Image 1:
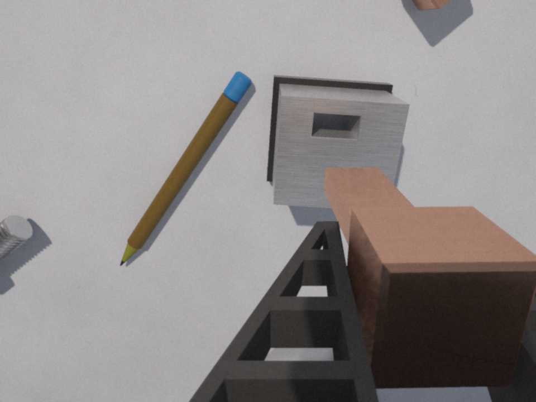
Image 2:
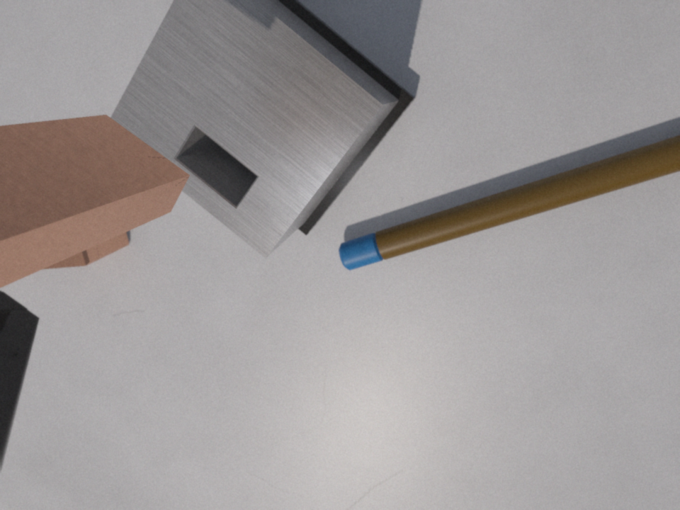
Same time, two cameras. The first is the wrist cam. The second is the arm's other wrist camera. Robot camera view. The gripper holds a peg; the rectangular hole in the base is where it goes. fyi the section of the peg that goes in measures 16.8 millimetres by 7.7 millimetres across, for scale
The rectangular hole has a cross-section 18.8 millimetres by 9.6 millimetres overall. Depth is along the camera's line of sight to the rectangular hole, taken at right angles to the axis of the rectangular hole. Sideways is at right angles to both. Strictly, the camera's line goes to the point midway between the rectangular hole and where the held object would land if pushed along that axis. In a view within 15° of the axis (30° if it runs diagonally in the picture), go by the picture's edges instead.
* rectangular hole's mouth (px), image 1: (335, 126)
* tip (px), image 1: (350, 179)
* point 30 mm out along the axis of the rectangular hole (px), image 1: (349, 146)
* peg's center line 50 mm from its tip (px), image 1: (400, 253)
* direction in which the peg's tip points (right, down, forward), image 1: [-0.02, -0.36, 0.93]
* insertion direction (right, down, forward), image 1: [0.00, -0.39, 0.92]
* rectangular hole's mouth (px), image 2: (215, 167)
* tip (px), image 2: (139, 164)
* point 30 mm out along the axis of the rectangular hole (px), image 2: (147, 190)
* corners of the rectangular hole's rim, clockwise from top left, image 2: (195, 126), (257, 176), (235, 206), (175, 158)
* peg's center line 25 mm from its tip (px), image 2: (15, 196)
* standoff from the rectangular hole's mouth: 39.5 mm
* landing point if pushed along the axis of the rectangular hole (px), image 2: (233, 140)
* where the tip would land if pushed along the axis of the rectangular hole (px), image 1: (333, 145)
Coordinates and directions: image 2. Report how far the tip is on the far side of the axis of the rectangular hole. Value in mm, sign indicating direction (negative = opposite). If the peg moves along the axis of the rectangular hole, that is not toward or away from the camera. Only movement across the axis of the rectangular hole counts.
-6.6
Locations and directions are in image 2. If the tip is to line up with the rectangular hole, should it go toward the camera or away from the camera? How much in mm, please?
away, 6.6 mm
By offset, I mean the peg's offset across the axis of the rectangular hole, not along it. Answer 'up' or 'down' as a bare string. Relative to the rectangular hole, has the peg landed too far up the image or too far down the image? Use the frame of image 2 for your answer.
up
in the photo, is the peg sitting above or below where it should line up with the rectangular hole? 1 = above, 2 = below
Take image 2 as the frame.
1
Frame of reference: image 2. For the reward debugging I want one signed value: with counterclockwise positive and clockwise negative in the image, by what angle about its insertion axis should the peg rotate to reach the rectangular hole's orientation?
-4°
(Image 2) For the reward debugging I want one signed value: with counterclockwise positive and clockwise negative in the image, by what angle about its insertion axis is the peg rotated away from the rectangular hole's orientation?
4°
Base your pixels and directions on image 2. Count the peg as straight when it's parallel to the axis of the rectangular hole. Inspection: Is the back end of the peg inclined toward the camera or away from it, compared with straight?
The back end is inclined 2° away from the camera.
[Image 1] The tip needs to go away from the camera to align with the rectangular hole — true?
no
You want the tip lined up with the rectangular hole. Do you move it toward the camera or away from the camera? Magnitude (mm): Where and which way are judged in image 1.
toward, 6.5 mm
